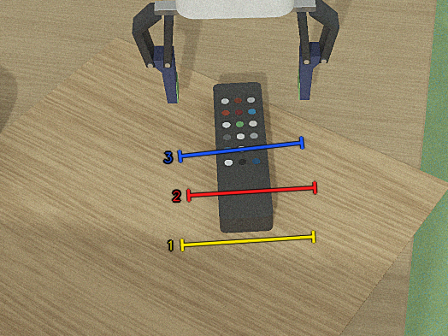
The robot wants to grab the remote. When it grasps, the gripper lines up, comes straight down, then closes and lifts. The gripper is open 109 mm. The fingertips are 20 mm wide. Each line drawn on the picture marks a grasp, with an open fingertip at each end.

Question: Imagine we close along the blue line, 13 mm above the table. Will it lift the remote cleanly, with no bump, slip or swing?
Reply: Yes
